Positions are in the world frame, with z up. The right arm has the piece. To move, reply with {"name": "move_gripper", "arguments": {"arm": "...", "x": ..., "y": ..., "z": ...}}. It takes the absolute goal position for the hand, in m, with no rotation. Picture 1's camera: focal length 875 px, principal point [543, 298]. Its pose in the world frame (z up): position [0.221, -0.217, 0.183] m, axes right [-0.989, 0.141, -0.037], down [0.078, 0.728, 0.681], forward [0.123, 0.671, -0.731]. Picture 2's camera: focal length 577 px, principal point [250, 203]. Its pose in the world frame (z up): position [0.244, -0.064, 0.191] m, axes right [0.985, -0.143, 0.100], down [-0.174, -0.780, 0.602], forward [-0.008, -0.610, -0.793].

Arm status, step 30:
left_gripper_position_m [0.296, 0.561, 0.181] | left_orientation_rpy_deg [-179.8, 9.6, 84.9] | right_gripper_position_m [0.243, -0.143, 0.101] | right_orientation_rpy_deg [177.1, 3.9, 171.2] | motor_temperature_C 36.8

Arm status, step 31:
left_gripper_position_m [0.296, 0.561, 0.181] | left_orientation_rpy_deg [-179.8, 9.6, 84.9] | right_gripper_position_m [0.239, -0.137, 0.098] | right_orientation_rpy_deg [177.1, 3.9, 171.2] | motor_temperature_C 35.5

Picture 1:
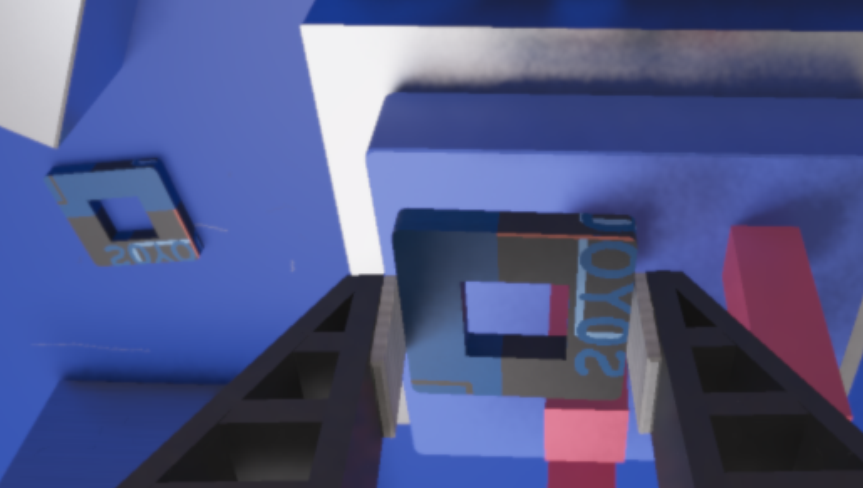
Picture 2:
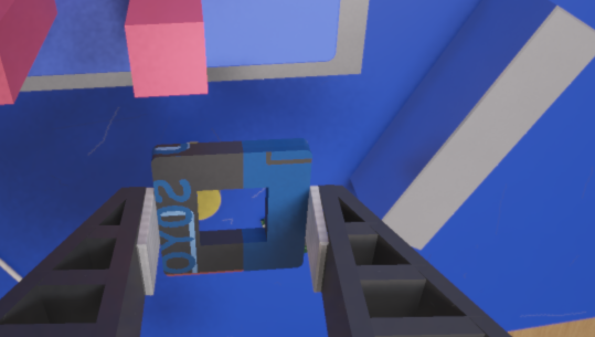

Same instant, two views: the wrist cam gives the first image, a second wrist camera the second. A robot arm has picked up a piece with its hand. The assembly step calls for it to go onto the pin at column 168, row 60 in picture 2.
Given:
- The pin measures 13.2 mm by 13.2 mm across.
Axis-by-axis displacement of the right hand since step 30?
[-0.004, 0.006, -0.003]
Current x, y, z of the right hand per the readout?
[0.239, -0.137, 0.098]
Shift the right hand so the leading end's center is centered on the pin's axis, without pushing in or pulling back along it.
{"name": "move_gripper", "arguments": {"arm": "right", "x": 0.233, "y": -0.104, "z": 0.098}}
